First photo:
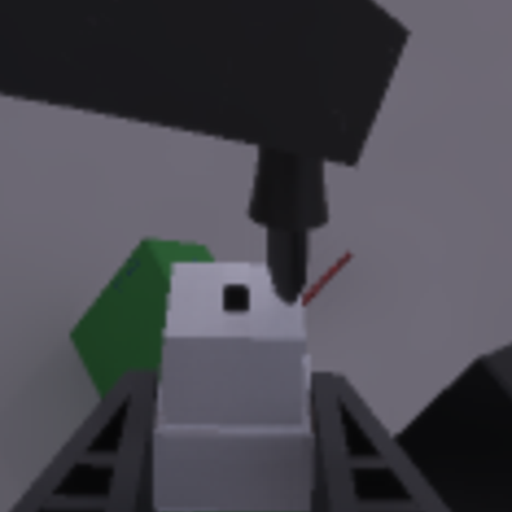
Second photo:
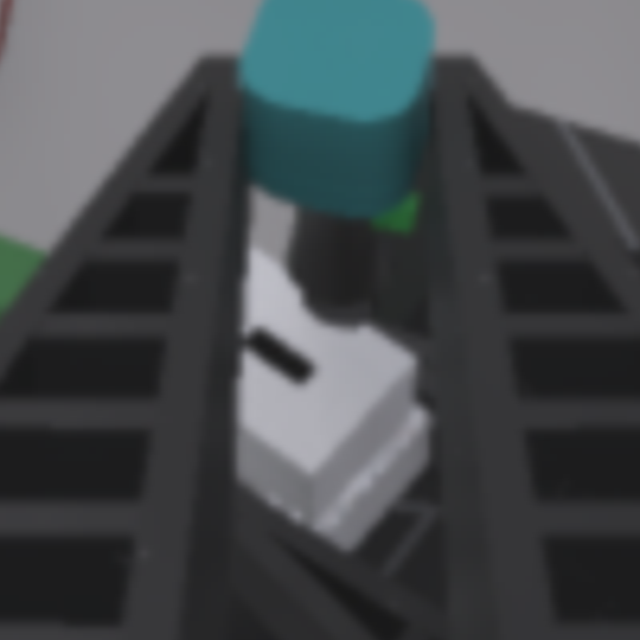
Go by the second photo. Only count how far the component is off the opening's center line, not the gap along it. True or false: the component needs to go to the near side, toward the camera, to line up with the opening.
True
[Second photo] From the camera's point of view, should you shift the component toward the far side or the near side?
The near side
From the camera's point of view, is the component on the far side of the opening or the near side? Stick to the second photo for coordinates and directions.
The far side
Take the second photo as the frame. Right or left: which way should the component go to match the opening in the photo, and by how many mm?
Left, 6.0 mm
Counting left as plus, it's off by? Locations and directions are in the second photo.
-6.0 mm
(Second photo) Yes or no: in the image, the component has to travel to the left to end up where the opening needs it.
Yes
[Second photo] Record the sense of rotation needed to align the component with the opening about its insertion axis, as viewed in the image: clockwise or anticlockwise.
clockwise
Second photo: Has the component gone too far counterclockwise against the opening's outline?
Yes
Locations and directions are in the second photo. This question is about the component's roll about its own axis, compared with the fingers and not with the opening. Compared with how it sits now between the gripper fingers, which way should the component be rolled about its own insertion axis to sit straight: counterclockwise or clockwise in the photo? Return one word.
counterclockwise
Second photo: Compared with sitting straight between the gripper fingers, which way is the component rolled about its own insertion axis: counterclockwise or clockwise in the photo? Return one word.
clockwise
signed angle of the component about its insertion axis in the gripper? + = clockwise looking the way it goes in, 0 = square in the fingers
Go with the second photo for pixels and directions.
+14°
